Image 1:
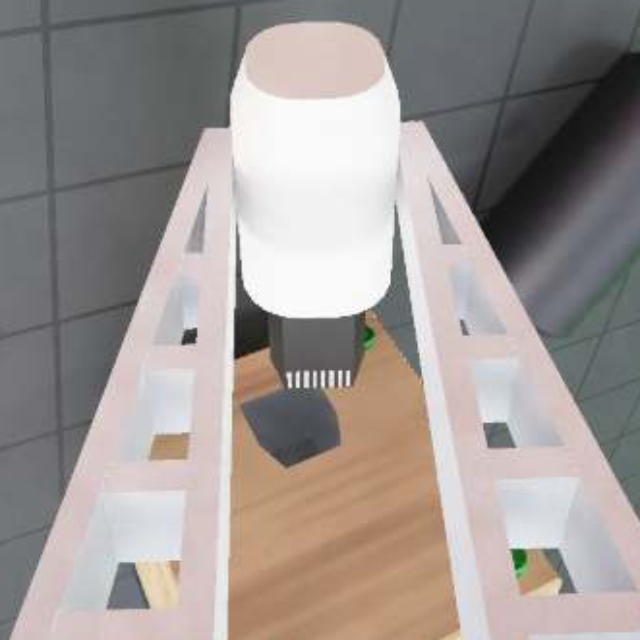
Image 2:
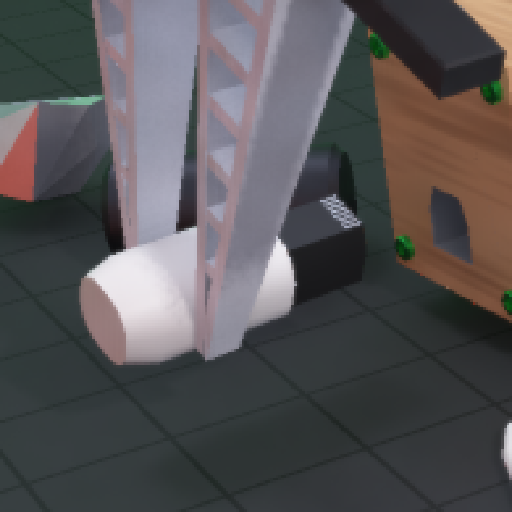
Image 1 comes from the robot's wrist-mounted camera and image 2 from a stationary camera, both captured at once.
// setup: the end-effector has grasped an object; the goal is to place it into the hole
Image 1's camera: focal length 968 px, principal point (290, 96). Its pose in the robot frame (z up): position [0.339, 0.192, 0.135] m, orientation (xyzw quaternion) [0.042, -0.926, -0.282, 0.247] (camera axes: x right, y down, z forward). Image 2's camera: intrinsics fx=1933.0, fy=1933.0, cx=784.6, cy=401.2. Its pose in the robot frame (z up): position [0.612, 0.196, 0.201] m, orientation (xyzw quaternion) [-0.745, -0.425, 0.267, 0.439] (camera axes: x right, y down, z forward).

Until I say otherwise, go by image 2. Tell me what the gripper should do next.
Roll the object 24° counterclockwise, as seen from its rear end. Move the object 4 mm down in the image and 1 mm away from the camera. Then guide it straight in.

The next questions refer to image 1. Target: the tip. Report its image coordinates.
(316, 350)

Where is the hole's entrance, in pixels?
(295, 422)

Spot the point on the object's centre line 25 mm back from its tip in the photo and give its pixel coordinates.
(315, 224)

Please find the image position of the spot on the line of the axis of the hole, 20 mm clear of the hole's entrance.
(297, 340)

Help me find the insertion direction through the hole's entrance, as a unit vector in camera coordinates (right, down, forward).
[-0.02, 0.80, 0.59]

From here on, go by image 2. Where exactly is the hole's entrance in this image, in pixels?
(449, 224)

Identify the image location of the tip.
(346, 234)

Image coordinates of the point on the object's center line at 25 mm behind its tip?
(231, 275)

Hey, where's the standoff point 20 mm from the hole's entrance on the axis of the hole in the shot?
(362, 253)

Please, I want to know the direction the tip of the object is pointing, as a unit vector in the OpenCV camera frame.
[0.71, -0.36, 0.61]

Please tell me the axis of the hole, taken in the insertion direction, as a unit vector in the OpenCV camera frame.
[0.74, -0.33, 0.59]

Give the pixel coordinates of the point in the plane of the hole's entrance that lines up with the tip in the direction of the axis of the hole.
(445, 202)

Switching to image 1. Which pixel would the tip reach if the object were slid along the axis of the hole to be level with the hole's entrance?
(311, 443)

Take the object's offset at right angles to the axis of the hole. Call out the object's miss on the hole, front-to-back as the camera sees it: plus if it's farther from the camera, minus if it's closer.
-4 mm
